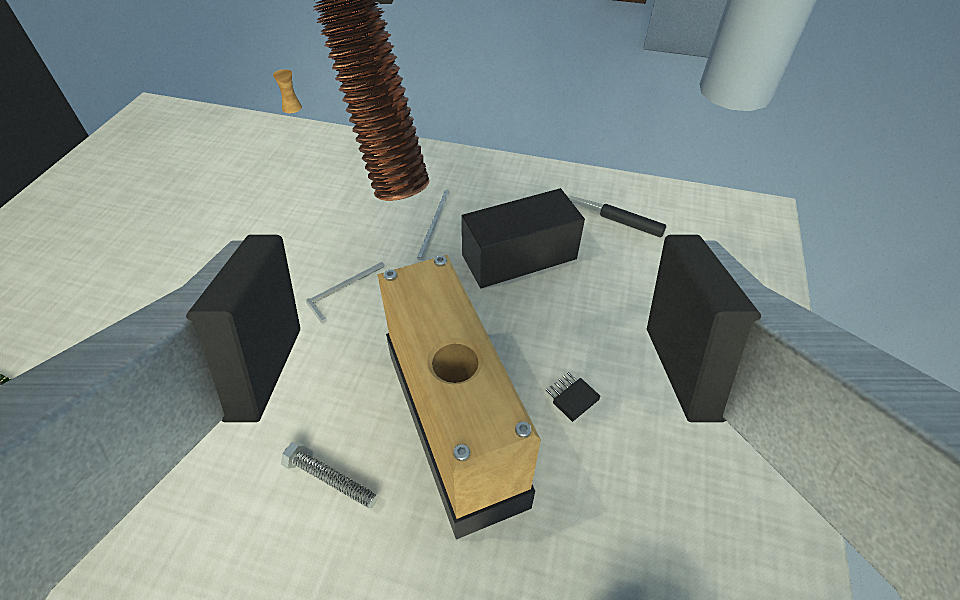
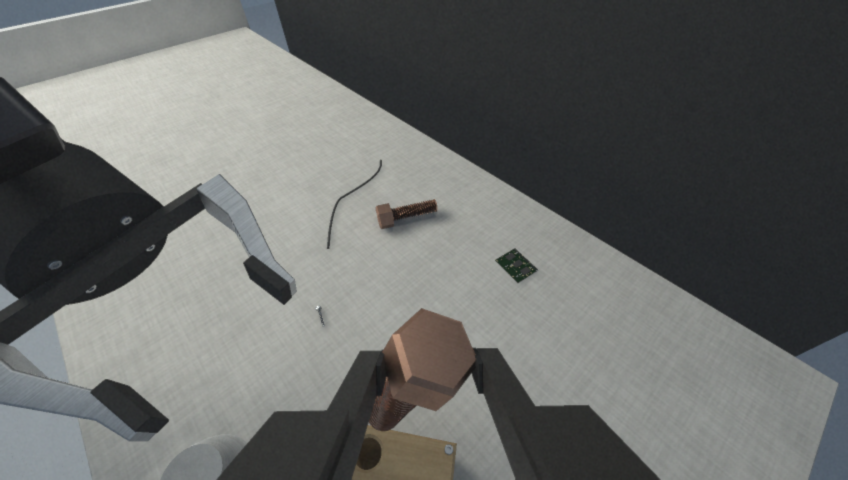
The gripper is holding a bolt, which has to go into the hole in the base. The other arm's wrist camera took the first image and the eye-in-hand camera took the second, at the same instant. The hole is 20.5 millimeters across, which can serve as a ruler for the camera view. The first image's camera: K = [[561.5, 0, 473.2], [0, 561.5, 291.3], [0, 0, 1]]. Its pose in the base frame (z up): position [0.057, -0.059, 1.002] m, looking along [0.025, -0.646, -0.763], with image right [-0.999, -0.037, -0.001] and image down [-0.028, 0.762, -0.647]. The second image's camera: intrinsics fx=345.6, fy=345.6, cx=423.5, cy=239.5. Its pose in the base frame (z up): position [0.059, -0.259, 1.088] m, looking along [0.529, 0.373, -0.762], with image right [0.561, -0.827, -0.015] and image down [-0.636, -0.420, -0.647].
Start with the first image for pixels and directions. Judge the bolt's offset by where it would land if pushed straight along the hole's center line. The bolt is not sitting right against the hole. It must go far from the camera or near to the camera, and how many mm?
Near to the camera, by 15 mm.

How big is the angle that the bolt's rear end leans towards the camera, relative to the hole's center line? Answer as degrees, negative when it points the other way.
-17

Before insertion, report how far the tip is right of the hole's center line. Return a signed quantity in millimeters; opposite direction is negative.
-14

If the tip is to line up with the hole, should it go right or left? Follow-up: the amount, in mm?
right, 14 mm
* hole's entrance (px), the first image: (455, 360)
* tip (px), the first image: (402, 188)
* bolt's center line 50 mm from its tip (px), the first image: (355, 31)
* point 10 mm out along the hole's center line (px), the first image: (454, 347)
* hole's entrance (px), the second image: (367, 452)
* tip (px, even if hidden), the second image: (383, 412)
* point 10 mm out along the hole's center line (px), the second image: (365, 450)
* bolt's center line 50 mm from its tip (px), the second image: (409, 381)
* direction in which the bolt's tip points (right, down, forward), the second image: [-0.32, 0.64, 0.70]
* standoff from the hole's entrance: 85 mm
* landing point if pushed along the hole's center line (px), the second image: (395, 442)
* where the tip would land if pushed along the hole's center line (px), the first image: (420, 335)

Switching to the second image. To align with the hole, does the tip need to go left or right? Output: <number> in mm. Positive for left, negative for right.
20

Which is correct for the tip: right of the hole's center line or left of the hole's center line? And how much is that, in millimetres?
right, 20 mm

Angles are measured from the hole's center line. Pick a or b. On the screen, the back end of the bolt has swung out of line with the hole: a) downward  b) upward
b
